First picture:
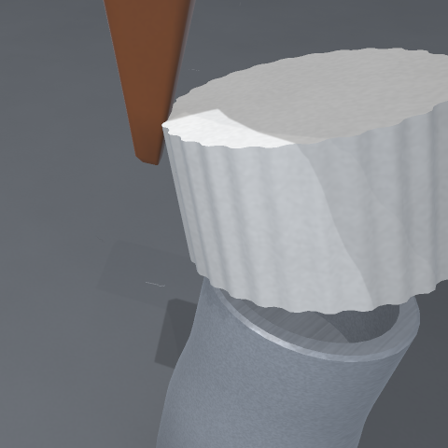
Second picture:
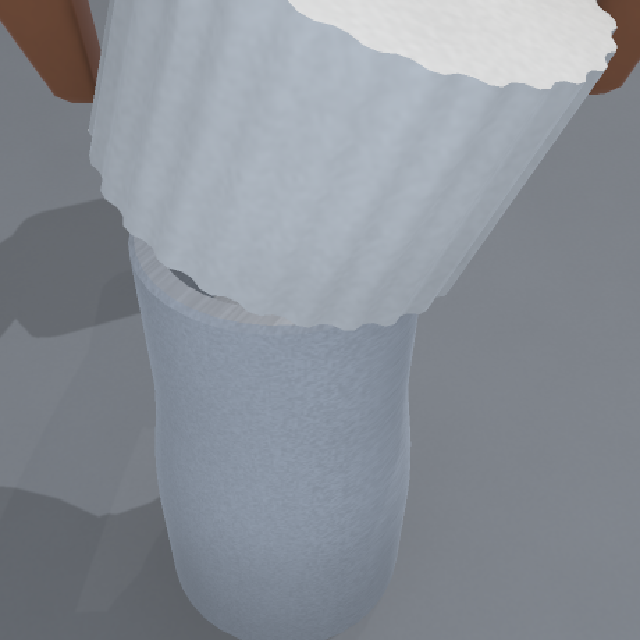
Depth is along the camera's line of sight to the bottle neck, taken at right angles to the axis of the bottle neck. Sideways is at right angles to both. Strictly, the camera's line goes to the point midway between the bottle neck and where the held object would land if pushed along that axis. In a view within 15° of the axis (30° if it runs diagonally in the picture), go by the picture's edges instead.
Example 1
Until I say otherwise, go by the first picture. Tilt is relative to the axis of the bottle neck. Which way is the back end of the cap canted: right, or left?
It's canted left.
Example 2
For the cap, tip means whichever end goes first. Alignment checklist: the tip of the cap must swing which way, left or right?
left
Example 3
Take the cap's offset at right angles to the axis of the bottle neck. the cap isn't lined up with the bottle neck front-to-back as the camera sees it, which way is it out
back, away from the camera
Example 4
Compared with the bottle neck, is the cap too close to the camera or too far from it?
Too far
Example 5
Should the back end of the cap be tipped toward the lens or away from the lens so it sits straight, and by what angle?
Toward the lens, 2°
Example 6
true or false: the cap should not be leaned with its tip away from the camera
false
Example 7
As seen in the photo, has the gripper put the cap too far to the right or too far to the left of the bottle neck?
It has put it too far to the left.
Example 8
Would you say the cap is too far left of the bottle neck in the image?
Yes
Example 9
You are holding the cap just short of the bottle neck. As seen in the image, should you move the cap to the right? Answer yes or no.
Yes
